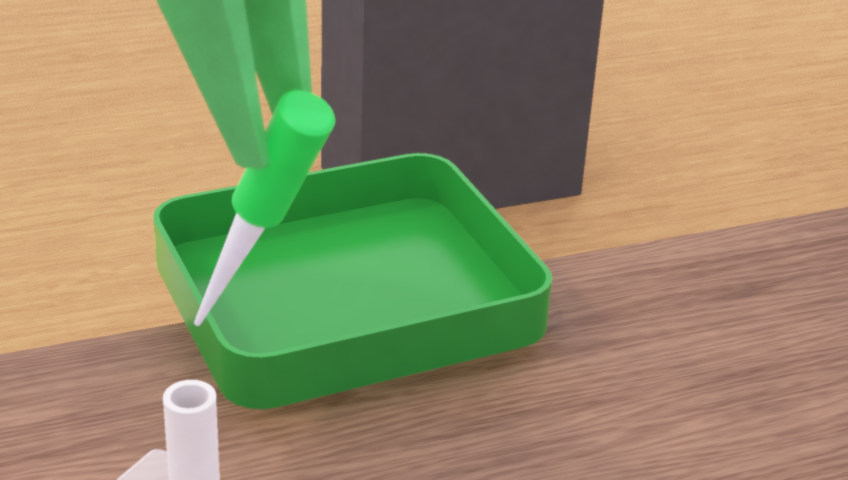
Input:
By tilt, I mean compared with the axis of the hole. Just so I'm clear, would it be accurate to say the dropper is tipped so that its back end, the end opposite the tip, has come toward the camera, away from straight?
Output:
Yes

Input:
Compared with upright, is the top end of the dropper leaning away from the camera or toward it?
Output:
toward

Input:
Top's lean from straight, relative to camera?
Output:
20° toward the camera.

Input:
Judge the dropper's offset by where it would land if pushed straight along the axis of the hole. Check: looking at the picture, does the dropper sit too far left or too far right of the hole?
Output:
Too far right

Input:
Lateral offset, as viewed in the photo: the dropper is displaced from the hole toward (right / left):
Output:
Right

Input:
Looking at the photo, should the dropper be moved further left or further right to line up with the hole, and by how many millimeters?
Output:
Further left, 3.2 mm

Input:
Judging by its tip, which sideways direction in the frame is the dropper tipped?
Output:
Left

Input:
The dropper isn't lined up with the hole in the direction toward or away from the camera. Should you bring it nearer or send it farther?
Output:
Farther

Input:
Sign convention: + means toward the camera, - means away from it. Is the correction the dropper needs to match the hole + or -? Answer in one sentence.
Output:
The correction is -.
